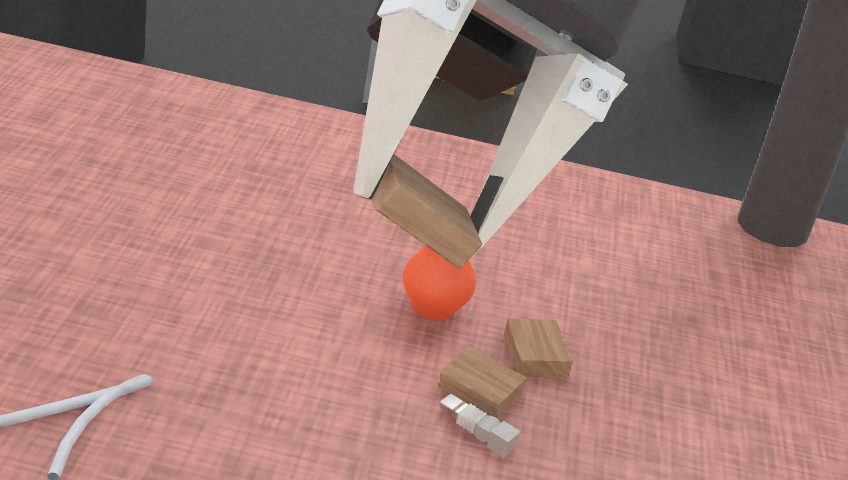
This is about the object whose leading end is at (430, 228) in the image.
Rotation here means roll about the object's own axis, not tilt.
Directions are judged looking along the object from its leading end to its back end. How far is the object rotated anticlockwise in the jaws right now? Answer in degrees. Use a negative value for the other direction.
-8
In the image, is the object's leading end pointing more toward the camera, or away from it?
Toward
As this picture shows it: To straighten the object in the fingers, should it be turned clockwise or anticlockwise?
Anticlockwise
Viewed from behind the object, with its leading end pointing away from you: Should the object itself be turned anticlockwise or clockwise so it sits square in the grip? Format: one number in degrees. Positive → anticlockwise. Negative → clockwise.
-8
